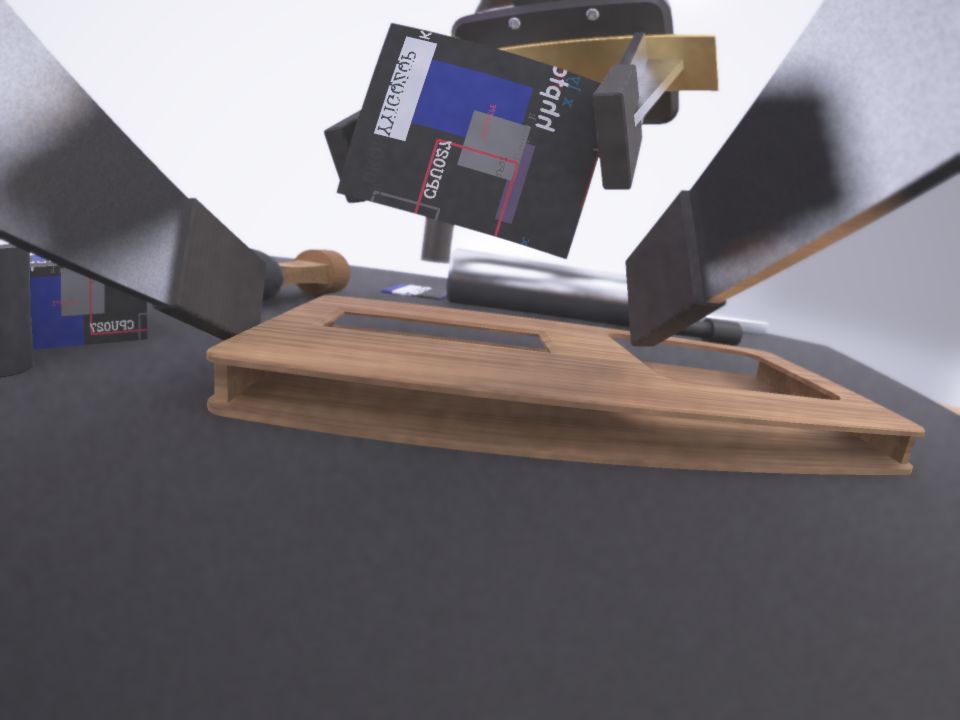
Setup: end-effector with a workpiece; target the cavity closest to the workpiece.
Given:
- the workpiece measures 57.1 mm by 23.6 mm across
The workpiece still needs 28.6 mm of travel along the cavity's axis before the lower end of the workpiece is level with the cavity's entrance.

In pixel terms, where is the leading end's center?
[452, 224]
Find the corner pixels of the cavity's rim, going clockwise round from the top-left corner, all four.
[320, 324], [344, 309], [539, 331], [552, 351]
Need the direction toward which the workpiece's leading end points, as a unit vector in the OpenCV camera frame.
[-0.29, 0.93, 0.23]
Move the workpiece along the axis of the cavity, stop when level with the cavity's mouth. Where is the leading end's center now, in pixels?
[439, 333]
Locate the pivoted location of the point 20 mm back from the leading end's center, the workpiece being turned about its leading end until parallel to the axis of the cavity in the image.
[461, 148]
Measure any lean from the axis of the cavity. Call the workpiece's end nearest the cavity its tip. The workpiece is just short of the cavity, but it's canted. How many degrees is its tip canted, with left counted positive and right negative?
+10°
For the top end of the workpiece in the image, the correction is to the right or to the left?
left
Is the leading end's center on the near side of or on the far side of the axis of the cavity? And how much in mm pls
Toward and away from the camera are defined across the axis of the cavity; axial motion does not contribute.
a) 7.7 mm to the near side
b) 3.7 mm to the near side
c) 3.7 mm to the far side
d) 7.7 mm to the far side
a
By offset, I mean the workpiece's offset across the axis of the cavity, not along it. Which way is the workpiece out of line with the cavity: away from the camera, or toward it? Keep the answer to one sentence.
It is out of line toward the camera.
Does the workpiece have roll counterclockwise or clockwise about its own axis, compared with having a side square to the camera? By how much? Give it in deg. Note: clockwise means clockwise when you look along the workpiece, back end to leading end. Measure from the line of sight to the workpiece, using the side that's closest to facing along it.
1° clockwise
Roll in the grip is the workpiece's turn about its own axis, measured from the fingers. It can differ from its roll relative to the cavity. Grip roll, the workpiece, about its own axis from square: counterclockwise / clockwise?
Counterclockwise
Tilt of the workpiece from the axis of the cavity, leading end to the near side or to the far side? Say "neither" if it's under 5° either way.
neither
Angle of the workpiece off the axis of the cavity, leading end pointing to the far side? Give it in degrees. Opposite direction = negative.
1
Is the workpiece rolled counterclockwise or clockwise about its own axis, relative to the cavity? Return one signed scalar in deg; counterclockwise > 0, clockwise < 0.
1
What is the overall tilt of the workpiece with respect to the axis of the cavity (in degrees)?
10
